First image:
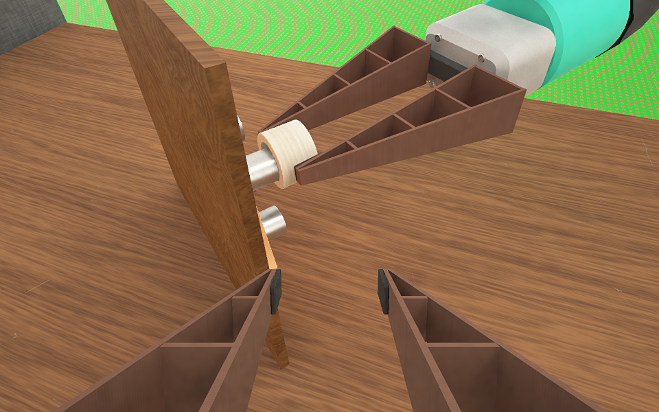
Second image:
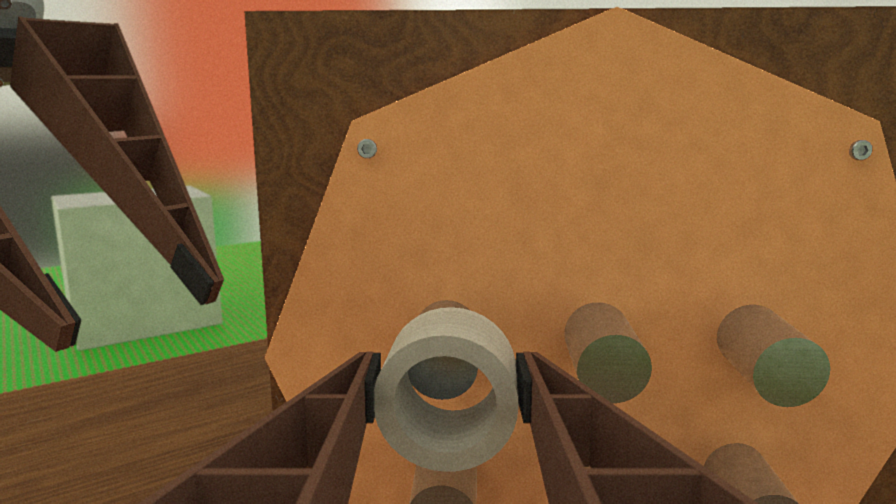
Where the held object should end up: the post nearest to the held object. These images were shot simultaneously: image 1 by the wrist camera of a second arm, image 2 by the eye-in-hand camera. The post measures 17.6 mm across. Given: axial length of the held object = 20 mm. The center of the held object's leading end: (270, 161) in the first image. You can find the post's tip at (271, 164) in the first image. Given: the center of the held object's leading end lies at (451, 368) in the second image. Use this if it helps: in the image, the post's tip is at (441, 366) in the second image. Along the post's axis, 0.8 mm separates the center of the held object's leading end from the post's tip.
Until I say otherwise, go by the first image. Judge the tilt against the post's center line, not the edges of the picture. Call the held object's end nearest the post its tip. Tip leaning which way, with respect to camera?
Away from the camera.
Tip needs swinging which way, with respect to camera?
Toward the camera.
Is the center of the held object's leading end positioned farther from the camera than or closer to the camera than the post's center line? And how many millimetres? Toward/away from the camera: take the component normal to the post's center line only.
Farther, 2 mm
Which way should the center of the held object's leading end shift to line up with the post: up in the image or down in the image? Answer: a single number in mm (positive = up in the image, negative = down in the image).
-2
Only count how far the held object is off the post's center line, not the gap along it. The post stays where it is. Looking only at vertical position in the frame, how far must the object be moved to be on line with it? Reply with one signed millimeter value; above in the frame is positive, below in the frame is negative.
-2 mm
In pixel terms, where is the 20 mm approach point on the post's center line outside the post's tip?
(305, 151)
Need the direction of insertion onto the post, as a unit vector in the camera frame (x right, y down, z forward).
[-0.84, 0.40, -0.36]
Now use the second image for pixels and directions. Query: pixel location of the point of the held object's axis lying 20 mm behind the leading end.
(445, 404)
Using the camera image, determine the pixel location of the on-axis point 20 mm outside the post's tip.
(435, 404)
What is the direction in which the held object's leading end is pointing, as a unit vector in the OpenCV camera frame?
[0.08, -0.20, 0.98]
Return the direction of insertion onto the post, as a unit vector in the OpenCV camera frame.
[0.05, -0.24, 0.97]
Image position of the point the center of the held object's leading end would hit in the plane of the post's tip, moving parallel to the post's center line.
(452, 367)
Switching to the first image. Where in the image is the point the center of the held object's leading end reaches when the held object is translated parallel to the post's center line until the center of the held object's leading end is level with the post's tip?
(268, 162)
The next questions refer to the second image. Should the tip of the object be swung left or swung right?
It should be swung left.
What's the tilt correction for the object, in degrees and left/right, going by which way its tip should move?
1.8° left
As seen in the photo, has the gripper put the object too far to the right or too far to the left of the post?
It has put it too far to the right.
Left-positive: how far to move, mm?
3 mm
